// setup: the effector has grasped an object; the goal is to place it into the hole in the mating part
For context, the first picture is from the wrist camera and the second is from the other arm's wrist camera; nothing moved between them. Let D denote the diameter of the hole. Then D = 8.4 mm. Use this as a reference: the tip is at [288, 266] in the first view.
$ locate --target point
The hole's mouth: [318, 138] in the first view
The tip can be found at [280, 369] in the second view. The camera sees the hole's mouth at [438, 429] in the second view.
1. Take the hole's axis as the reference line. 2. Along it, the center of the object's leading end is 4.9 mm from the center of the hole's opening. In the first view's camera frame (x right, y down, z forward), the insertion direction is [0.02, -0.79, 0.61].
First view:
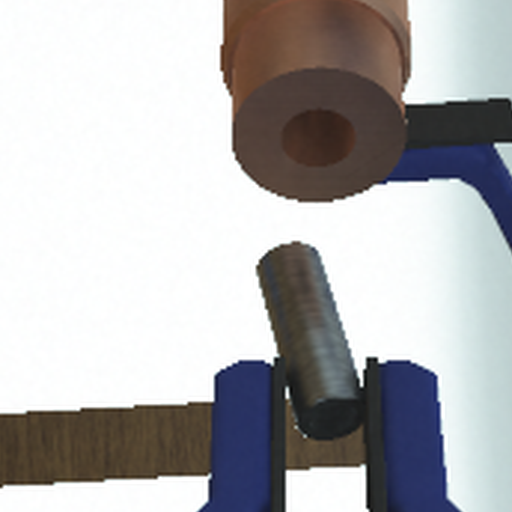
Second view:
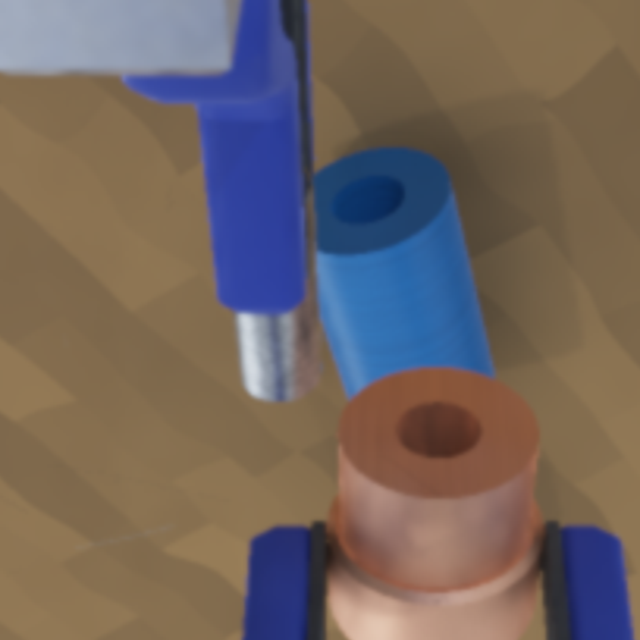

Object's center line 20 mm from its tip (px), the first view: [327, 396]
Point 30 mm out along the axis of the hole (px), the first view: [323, 345]
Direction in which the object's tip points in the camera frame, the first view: [-0.19, -0.77, 0.60]
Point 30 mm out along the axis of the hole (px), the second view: [448, 148]
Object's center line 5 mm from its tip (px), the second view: [277, 334]
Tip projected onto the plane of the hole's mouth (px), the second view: [283, 408]
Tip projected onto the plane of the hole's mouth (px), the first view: [288, 236]

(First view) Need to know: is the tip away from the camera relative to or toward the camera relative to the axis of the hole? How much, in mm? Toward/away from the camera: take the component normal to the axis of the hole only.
Away, 15 mm

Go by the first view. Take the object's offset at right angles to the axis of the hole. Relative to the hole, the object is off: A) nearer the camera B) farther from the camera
B

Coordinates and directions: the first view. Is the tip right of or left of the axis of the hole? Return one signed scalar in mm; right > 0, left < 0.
-4

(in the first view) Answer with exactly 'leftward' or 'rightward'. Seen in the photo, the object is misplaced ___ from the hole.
leftward

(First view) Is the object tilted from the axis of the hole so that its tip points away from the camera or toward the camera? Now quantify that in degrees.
0 deg

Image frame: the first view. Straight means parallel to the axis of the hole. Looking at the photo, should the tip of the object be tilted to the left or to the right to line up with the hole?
To the right.

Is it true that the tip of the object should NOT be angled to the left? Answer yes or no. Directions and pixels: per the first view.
yes

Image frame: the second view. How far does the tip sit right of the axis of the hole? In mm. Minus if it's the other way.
-15
